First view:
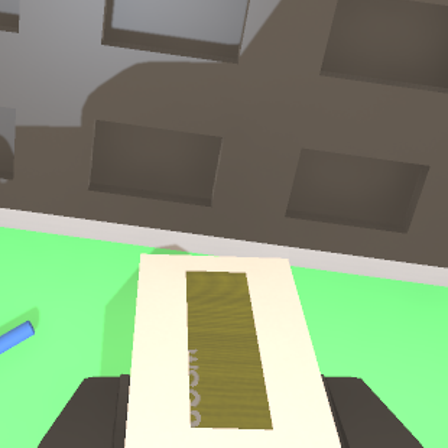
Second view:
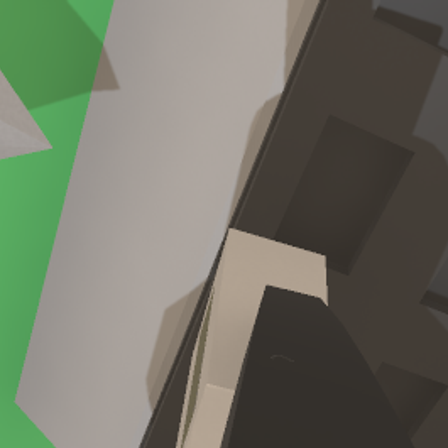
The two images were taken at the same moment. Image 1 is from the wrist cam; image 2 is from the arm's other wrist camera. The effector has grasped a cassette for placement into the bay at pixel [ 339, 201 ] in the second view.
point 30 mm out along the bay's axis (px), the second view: [349, 272]
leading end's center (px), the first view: [211, 290]

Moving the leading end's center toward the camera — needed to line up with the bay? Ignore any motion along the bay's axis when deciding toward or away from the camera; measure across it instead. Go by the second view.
yes
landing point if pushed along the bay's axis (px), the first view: [208, 216]

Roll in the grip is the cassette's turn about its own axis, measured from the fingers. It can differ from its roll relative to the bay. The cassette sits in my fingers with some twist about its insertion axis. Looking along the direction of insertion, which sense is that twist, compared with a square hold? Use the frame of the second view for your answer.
Clockwise
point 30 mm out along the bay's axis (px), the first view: [143, 239]
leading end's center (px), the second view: [255, 306]
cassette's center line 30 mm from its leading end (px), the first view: [222, 422]

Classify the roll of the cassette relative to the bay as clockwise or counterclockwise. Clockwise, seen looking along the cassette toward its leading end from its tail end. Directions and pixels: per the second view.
counterclockwise
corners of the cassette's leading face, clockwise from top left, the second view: [229, 226], [325, 255], [277, 375], [192, 353]
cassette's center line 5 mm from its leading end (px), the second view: [254, 322]

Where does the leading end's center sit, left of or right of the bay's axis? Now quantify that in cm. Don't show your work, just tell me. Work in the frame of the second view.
left, 1.74 cm

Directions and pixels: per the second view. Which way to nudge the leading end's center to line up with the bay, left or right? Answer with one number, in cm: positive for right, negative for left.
+1.74

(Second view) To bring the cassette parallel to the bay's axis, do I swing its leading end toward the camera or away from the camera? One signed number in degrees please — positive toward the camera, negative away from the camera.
-2
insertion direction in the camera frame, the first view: [0.04, -0.38, 0.93]
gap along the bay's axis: 2.71 cm
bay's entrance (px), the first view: [154, 164]
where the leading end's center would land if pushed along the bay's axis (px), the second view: [259, 240]

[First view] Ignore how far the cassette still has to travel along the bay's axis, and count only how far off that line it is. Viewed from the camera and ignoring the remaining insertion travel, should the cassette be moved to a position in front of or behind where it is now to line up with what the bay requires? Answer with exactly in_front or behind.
in_front

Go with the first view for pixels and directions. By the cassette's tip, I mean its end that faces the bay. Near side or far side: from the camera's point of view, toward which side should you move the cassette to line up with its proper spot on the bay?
Near side

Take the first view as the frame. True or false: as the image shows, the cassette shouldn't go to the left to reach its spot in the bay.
False

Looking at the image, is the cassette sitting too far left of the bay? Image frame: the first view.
No
